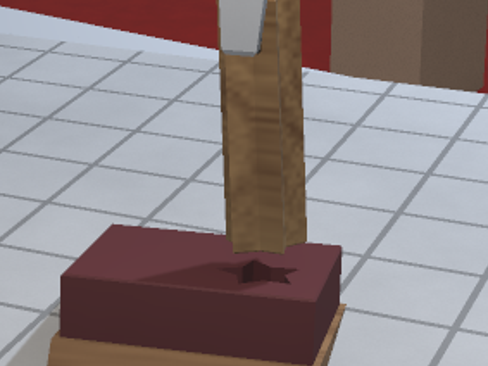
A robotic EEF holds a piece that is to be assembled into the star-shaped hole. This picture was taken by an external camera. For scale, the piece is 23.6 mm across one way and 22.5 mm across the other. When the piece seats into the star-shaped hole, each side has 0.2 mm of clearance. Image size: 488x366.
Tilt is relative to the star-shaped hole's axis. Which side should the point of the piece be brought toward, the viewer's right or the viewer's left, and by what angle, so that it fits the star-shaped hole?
The viewer's left, 4°

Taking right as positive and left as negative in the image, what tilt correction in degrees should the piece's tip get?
-4°

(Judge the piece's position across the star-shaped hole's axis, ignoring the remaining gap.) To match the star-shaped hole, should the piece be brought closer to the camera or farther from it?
Closer

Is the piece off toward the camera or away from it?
away

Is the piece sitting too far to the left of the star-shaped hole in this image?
No

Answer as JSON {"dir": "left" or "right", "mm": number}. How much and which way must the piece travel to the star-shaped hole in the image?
{"dir": "left", "mm": 1.0}

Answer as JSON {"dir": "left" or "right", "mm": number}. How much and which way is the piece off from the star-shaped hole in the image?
{"dir": "right", "mm": 1.0}
